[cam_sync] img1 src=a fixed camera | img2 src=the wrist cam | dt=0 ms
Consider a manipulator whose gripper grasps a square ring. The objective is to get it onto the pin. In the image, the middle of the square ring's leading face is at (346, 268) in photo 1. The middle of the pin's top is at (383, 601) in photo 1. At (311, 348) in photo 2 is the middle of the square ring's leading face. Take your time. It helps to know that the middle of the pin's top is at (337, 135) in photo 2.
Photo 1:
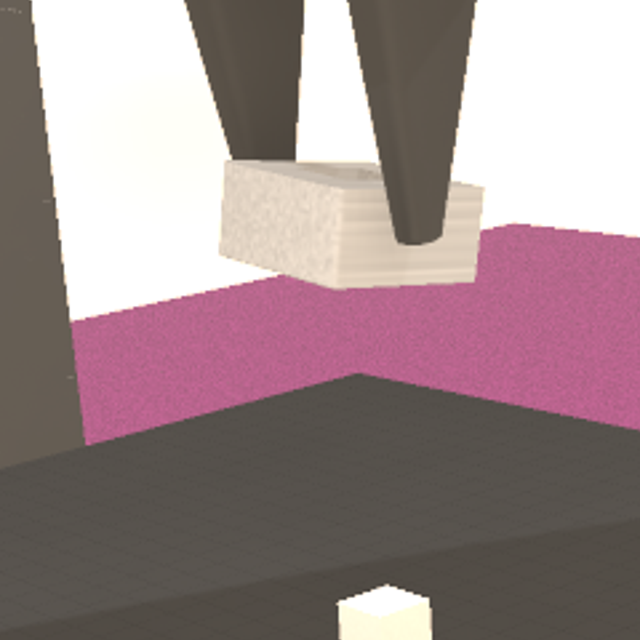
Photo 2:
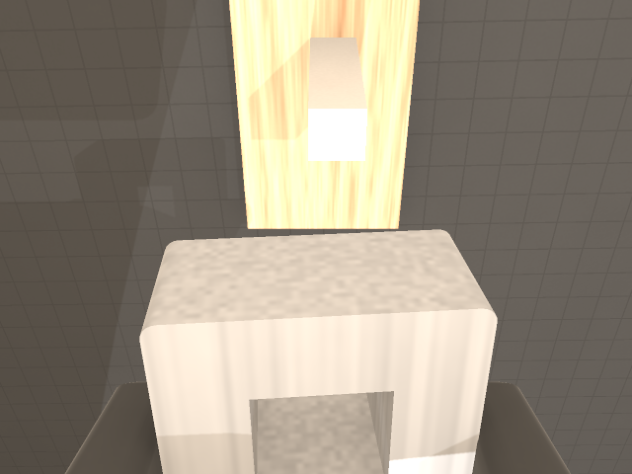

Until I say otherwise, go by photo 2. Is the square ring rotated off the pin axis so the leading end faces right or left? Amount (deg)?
4.7 degrees left
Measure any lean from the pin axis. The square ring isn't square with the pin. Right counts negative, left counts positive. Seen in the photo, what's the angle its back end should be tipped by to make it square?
4.7°
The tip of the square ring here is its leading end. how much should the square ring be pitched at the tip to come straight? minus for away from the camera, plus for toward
+7.7°
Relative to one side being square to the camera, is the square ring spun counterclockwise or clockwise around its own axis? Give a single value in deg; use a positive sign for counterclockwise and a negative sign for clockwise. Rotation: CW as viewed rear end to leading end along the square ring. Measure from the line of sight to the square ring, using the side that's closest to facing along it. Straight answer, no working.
-4.4
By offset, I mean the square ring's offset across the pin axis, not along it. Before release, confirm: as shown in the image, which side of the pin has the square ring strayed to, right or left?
Left
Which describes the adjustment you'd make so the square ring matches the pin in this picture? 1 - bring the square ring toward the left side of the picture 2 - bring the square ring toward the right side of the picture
2
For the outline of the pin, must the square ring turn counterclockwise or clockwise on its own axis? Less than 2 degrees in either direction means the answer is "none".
none
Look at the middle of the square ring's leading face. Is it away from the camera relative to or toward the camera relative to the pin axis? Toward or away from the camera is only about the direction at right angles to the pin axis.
Toward
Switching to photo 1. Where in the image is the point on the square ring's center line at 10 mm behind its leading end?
(351, 208)
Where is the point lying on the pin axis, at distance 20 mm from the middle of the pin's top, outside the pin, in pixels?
(376, 492)
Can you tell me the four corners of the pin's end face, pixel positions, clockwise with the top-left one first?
(337, 602), (387, 585), (429, 599), (379, 617)
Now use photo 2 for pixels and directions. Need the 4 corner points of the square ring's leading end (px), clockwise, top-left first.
(163, 239), (451, 227), (429, 435), (193, 450)
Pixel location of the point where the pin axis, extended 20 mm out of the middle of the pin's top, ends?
(340, 187)
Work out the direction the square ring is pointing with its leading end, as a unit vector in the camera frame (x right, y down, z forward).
[-0.08, -0.46, 0.88]
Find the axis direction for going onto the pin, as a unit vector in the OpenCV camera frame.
[0.00, -0.58, 0.81]
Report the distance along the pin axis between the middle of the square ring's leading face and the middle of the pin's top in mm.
58 mm
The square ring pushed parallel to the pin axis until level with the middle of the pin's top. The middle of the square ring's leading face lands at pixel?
(313, 133)
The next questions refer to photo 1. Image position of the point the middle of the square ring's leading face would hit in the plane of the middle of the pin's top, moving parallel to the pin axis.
(368, 594)
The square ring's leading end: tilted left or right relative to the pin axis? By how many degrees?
8.9 degrees left
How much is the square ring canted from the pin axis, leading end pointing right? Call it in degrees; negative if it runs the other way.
-8.9
